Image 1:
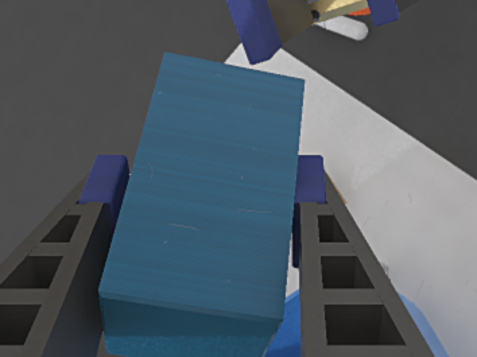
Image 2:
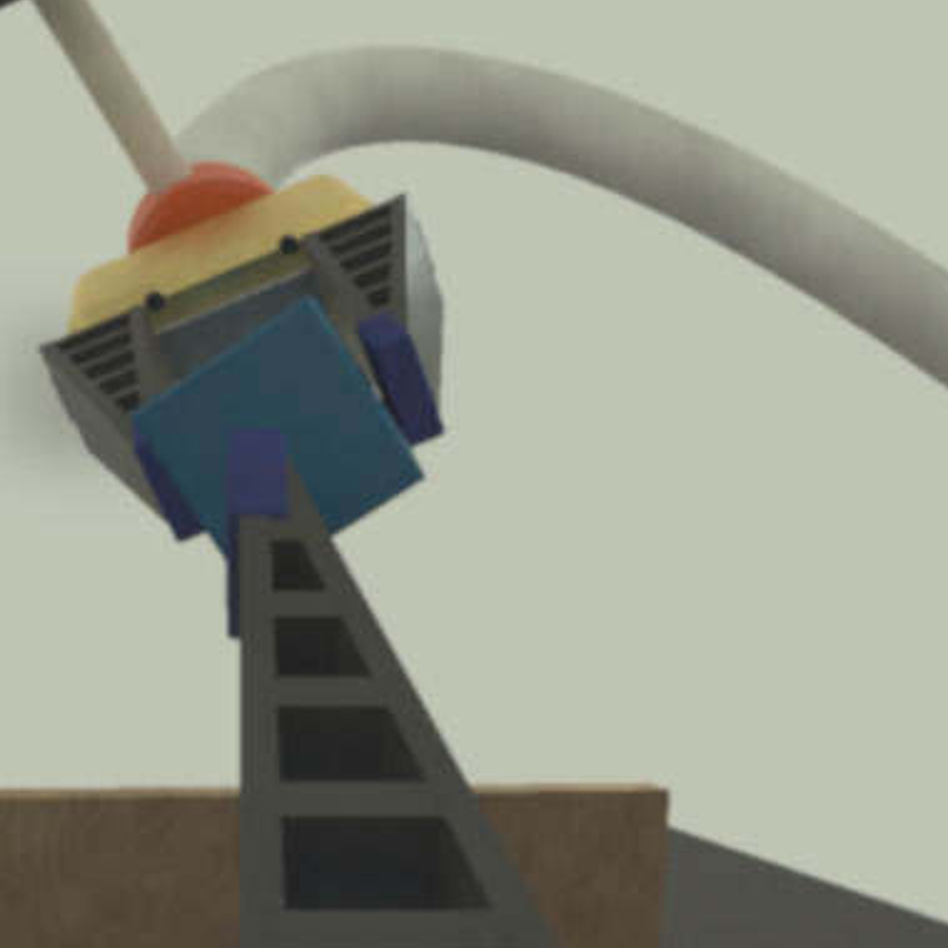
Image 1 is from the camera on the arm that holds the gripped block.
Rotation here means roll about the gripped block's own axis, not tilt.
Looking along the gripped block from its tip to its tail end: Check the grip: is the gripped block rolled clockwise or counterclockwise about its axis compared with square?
Counterclockwise
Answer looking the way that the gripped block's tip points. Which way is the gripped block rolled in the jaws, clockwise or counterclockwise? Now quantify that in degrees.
Clockwise, 11°
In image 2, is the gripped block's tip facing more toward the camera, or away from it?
Toward
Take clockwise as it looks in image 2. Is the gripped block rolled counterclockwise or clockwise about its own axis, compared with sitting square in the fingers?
Counterclockwise
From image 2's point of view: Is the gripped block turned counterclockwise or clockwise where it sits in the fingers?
Counterclockwise
